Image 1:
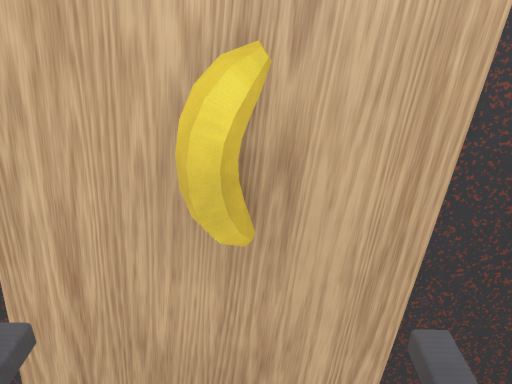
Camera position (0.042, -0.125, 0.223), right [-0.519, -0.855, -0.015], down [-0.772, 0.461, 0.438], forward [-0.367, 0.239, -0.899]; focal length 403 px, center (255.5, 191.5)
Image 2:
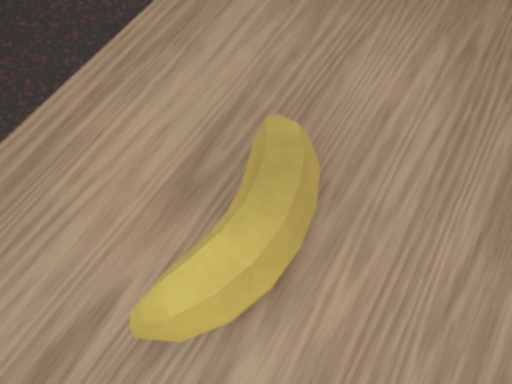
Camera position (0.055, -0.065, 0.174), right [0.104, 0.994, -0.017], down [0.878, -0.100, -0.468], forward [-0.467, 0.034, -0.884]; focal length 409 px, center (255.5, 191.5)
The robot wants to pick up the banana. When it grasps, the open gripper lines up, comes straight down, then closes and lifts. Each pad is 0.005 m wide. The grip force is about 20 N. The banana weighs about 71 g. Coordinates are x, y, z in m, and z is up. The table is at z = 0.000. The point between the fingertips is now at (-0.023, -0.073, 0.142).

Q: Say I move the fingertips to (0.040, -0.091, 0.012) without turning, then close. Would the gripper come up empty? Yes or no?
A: Yes
